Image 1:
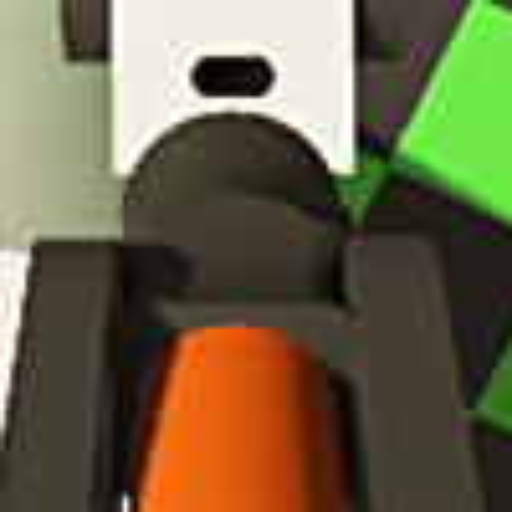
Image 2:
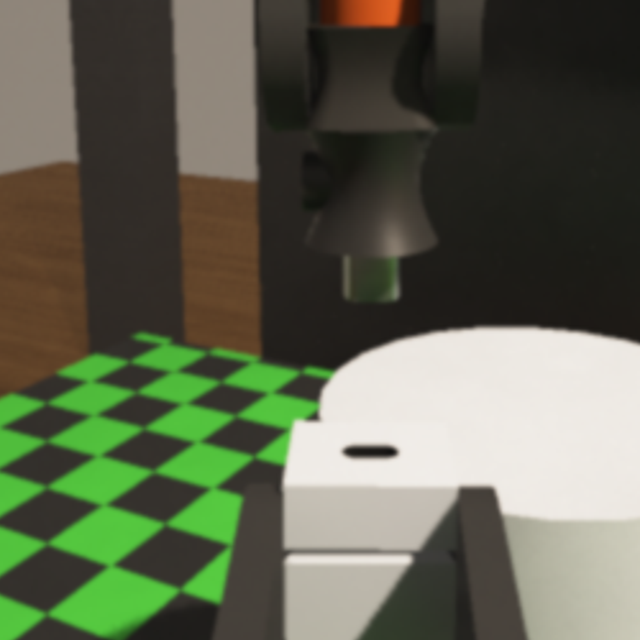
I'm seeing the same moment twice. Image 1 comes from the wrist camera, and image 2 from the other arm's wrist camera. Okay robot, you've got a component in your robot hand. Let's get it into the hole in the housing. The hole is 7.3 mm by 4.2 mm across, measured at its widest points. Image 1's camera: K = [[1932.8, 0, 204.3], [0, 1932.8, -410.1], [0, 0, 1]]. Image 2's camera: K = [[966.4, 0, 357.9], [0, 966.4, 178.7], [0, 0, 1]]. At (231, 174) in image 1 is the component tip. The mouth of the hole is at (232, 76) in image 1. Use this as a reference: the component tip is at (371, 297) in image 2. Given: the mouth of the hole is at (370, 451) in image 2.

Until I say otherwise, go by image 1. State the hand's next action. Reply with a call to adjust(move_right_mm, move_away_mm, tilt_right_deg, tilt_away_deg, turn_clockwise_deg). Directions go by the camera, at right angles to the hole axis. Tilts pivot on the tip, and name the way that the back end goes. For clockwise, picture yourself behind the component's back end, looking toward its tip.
adjust(0.1, -0.2, 0, 0, 0)
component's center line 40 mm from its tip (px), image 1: (234, 479)
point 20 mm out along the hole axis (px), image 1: (232, 172)
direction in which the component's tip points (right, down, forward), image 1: [0.01, -0.11, 0.99]
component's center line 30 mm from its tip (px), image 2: (370, 45)
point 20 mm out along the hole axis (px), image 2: (370, 296)
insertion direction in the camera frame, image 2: [0.00, 0.98, 0.19]
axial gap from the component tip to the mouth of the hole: 19.8 mm
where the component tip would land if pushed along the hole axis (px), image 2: (371, 450)
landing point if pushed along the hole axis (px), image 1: (231, 79)
